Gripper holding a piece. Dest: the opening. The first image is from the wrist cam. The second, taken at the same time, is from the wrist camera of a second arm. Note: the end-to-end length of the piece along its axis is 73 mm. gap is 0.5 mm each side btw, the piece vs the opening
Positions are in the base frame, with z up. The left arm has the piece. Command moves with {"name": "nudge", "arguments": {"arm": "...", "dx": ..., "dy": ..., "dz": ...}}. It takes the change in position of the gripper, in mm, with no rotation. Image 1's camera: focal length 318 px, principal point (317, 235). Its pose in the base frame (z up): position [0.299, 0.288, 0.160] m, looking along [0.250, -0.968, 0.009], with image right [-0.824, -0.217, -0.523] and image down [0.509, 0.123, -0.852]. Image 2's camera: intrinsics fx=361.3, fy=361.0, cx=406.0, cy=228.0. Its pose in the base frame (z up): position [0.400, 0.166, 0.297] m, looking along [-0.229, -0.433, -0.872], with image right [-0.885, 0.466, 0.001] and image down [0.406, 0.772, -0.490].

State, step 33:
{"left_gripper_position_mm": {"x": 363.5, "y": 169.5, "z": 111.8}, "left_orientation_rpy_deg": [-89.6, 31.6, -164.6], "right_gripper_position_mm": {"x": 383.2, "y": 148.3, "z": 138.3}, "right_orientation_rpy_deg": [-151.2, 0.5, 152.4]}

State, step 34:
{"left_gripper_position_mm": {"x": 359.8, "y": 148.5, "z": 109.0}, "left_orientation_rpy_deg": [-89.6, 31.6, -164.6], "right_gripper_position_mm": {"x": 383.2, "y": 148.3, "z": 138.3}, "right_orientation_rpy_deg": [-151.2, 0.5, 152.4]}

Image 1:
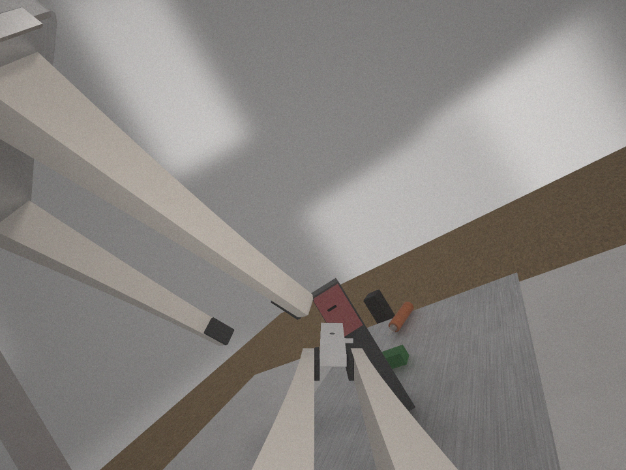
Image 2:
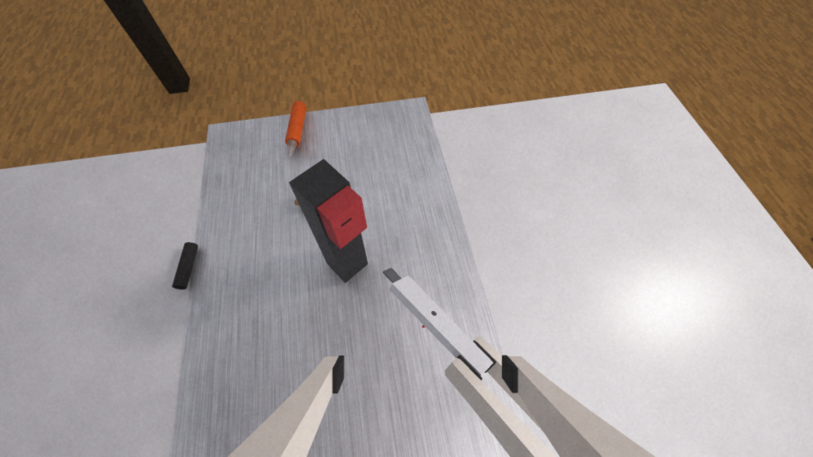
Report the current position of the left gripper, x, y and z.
{"x": 359.8, "y": 148.5, "z": 109.0}
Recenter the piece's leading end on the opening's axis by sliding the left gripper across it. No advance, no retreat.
{"name": "nudge", "arguments": {"arm": "left", "dx": -3.2, "dy": -0.9, "dz": -0.1}}
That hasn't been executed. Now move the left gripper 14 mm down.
{"name": "nudge", "arguments": {"arm": "left", "dx": 0.0, "dy": 0.0, "dz": -14.0}}
